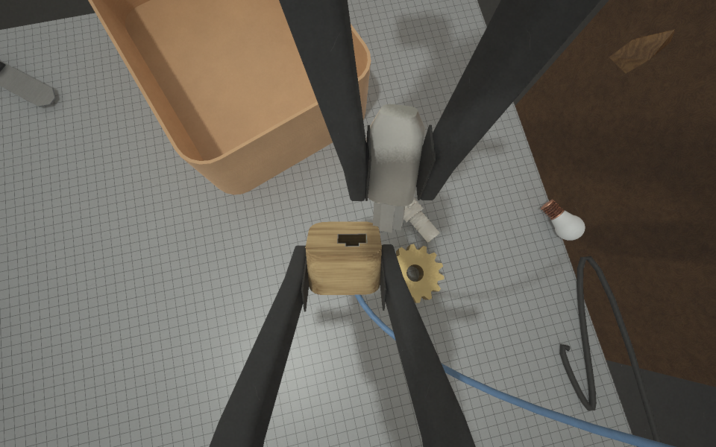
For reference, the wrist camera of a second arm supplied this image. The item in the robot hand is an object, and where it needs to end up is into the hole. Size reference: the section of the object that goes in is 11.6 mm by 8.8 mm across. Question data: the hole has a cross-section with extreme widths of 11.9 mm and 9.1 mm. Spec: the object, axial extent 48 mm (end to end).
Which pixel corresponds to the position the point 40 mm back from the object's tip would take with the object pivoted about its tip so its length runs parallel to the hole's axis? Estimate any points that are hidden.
[393, 125]
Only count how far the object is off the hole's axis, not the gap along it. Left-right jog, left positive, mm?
14.8 mm
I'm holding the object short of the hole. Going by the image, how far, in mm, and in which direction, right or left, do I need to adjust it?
14.8 mm, left
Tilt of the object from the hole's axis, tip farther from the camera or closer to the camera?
farther
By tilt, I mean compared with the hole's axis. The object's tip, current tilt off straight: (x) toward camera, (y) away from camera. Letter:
y
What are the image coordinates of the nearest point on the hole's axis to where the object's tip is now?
[352, 224]
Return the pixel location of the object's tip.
[388, 223]
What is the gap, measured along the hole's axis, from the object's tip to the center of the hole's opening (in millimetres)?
6.9 mm
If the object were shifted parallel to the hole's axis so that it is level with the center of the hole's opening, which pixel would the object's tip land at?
[387, 237]
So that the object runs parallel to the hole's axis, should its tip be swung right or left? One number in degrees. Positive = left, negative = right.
-1
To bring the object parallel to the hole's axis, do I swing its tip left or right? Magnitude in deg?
right, 1 degree
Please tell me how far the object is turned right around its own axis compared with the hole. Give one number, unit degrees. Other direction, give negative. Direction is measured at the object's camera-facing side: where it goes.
-16
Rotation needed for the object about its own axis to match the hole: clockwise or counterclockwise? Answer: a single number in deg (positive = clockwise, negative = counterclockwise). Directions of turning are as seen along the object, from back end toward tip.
-16
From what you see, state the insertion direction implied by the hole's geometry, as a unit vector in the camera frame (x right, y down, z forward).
[0.01, 0.86, 0.51]
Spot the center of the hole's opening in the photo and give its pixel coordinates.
[352, 238]
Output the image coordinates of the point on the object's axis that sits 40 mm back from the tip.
[396, 135]
